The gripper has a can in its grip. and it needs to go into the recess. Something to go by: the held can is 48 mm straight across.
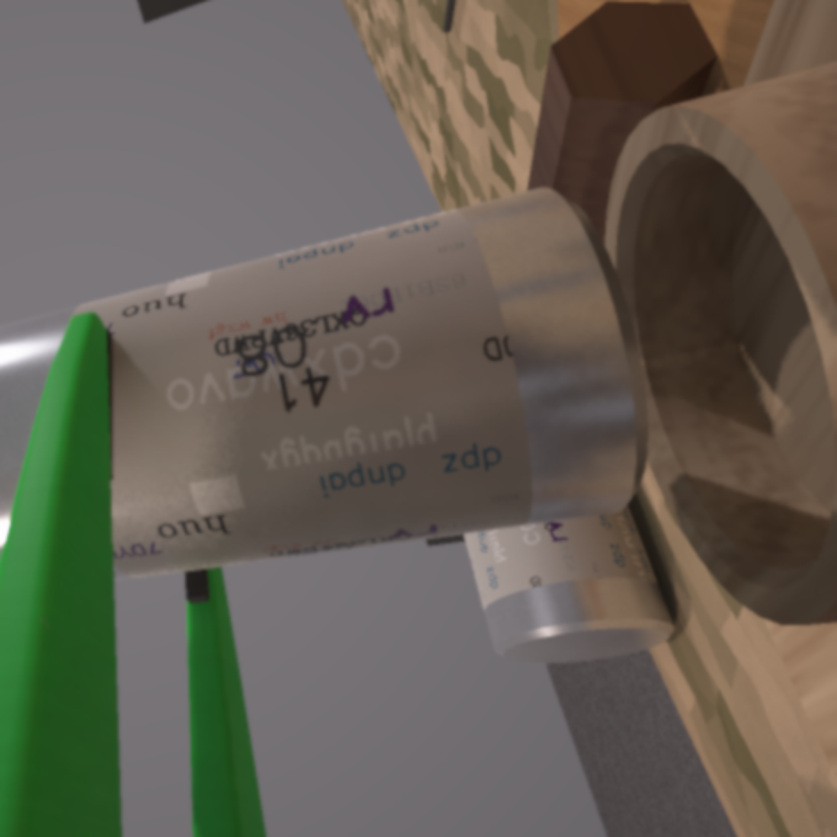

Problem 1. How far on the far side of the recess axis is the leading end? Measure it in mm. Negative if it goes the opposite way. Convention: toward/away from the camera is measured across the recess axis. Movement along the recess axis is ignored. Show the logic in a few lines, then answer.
Leading end at (585, 347), recess at (699, 364)
Gap along the axis ≈ 12.4 mm
Pushed straight in, it lands at (685, 327)
Its miss has a component of 5.4 px farther from the camera
Scale that way ≈ 2.9 px/mm
Offset = 5.4 / 2.9 = 1.9 mm
Answer: 1.9
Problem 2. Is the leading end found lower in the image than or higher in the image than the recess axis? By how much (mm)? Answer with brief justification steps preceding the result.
Leading end at (585, 347), recess at (699, 364)
Gap along the axis ≈ 12.4 mm
Pushed straight in, it lands at (685, 327)
Its miss has a component of 38.6 px up in the image
Scale that way ≈ 7.2 px/mm
Offset = 38.6 / 7.2 = 5.4 mm
Answer: 5.4 mm higher
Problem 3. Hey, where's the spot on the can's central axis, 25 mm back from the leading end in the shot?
(404, 382)
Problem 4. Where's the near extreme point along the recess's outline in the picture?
(809, 350)
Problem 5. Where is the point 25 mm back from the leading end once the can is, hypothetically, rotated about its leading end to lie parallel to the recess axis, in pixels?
(404, 382)
